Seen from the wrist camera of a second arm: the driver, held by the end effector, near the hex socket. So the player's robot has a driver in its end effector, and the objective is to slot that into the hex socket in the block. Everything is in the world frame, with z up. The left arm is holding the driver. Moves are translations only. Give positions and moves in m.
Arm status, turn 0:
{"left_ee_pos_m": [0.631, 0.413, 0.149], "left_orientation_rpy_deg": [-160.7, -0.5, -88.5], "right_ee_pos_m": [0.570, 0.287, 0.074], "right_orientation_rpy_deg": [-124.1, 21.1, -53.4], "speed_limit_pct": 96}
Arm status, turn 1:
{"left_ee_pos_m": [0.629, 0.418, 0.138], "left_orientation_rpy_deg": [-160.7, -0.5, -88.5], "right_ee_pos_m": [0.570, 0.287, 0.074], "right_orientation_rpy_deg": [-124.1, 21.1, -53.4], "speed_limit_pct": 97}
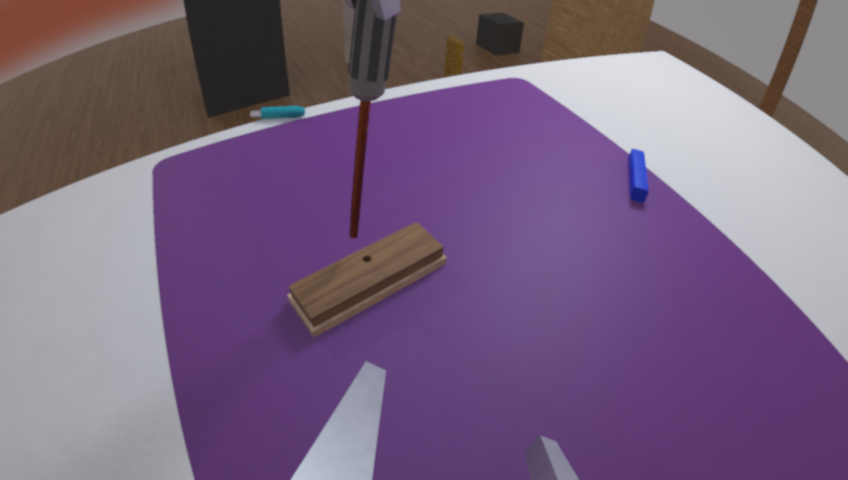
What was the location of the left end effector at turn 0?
[0.631, 0.413, 0.149]
